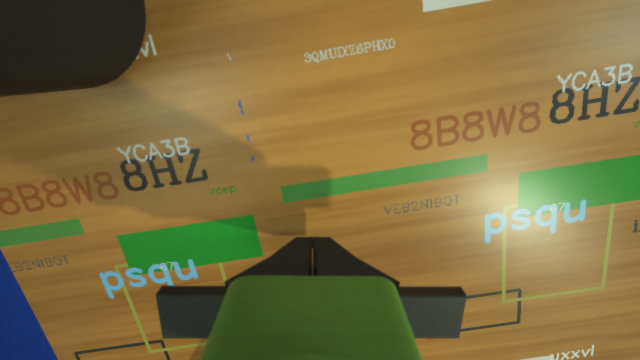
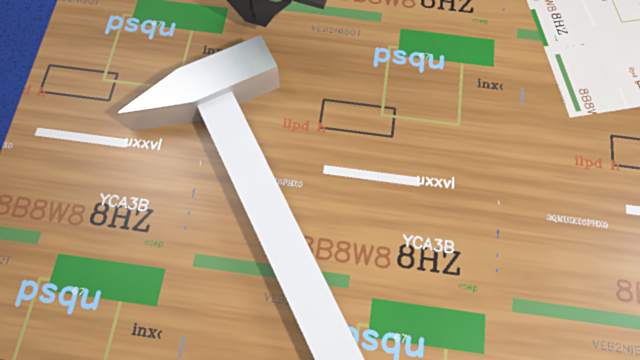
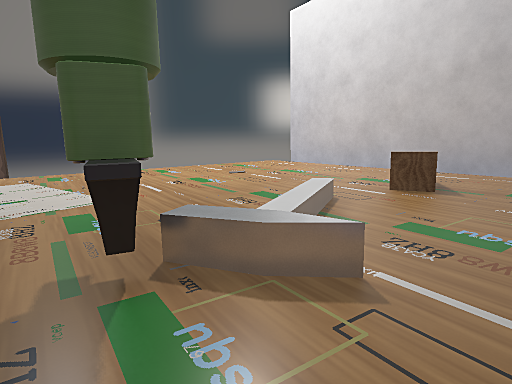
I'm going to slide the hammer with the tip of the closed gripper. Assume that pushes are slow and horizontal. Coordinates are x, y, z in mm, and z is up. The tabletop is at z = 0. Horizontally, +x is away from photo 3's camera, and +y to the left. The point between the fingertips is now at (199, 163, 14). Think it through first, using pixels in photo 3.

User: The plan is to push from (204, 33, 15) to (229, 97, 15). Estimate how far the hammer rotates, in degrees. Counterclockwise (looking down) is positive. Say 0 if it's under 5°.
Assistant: Center of mass: (251, 232)
Path: (368, 240) to (248, 229)
Looking along the push, its line passes 1 mm right of the center of mass.
That leaves almost no lever to turn it.
Answer: 0
